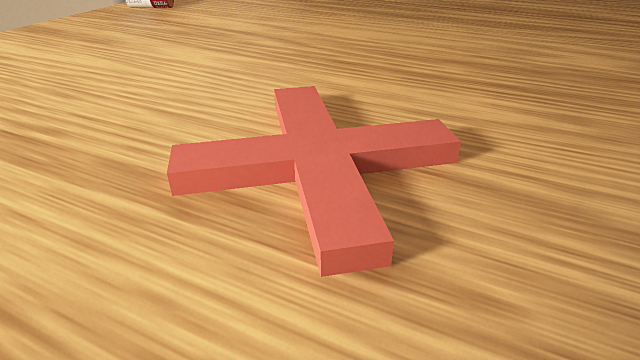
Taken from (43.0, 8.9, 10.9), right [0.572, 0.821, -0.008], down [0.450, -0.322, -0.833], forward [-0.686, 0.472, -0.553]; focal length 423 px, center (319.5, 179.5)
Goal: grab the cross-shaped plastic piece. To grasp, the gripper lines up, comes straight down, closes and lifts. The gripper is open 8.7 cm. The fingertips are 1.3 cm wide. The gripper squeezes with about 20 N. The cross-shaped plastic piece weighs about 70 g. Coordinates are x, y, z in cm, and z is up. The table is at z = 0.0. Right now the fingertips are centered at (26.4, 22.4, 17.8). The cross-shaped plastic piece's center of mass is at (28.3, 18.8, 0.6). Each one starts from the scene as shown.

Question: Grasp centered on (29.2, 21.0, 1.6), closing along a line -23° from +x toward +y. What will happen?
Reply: The fingers miss it, and close on air.

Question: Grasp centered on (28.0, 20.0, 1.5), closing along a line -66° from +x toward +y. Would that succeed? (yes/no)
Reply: no

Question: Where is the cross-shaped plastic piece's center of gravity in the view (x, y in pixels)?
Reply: (316, 154)

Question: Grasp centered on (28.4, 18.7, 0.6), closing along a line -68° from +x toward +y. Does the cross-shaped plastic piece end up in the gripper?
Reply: Yes.

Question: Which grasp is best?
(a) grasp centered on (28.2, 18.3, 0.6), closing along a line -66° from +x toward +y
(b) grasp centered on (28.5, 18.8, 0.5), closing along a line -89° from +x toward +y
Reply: (a)

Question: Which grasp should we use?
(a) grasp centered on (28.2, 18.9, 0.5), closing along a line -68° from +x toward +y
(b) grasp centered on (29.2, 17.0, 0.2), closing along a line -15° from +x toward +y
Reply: (a)
